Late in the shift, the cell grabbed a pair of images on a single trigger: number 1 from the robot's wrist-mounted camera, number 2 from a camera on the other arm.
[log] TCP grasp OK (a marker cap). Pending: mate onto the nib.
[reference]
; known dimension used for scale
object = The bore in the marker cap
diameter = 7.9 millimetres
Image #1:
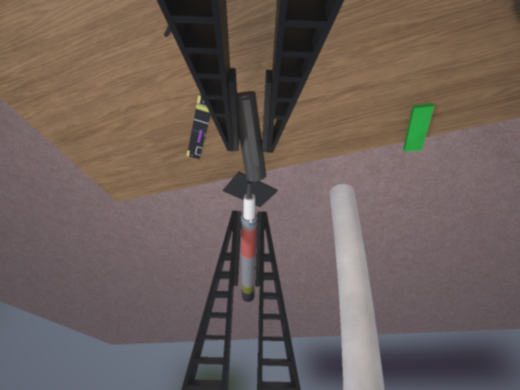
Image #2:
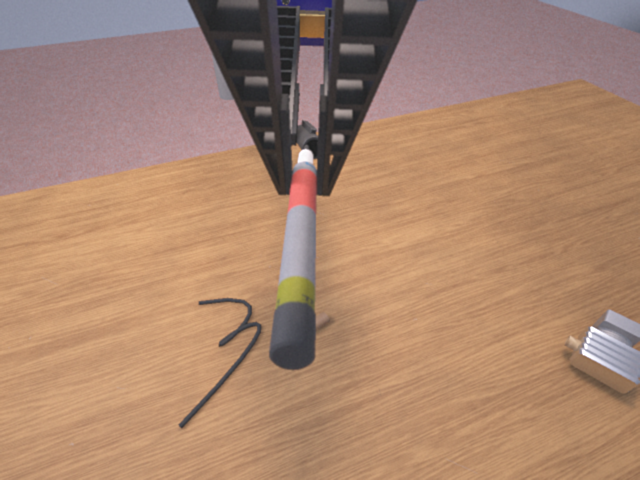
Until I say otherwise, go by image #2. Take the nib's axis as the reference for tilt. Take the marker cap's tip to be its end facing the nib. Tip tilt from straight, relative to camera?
13° toward the camera.

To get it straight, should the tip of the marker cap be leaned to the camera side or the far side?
Lean it 13° to the far side.

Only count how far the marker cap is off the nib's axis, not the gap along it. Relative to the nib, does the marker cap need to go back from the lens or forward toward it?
Forward toward the lens, 1 mm.

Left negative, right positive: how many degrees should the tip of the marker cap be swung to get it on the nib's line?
-9°

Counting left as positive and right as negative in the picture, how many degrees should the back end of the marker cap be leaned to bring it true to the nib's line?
-9°

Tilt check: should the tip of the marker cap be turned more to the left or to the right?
left

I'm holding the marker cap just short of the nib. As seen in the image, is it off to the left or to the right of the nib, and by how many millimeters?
To the right, 3 mm

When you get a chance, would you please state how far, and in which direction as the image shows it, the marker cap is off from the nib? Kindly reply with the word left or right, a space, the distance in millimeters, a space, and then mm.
right 3 mm
